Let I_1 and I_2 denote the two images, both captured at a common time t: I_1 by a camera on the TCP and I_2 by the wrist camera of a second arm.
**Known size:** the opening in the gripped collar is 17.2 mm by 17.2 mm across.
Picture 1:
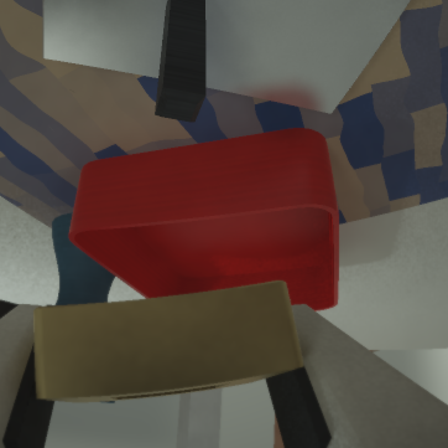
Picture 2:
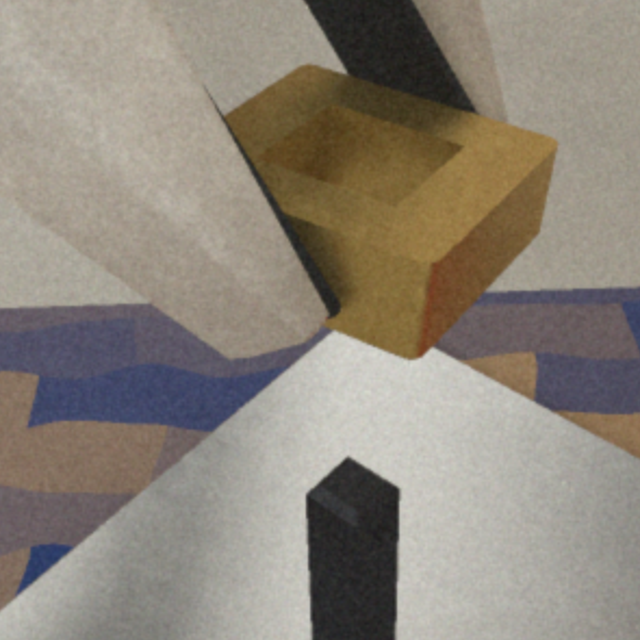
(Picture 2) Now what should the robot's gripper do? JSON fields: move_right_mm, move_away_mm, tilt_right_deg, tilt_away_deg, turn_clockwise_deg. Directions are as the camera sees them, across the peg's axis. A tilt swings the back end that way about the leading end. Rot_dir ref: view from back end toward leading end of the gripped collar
{"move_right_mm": 0.1, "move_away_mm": 1.0, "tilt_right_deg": -7, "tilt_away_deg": -9, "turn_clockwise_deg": 10}
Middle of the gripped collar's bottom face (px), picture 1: (159,321)
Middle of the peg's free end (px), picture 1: (179,110)
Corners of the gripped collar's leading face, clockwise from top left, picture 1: (30,306), (288,277), (241,326), (73,344)
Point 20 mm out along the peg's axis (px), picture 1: (174,193)
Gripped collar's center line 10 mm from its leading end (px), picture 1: (167,381)
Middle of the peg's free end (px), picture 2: (352,484)
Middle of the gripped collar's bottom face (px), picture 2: (350,243)
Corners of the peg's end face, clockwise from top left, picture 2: (320,486), (349,460), (384,482), (356,509)
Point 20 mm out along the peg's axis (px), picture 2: (351,382)
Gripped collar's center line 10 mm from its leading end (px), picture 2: (359,167)
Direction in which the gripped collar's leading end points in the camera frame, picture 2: [-0.04, 0.83, 0.56]
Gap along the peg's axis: 4.41 cm
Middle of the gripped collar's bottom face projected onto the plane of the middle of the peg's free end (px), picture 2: (352,489)
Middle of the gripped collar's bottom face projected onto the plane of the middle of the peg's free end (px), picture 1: (174,111)
